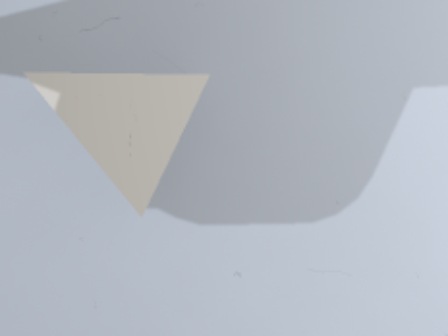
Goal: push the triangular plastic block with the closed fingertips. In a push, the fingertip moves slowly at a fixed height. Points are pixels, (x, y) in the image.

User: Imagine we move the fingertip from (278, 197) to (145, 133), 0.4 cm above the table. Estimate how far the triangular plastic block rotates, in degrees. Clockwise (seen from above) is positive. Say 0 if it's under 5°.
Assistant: 0
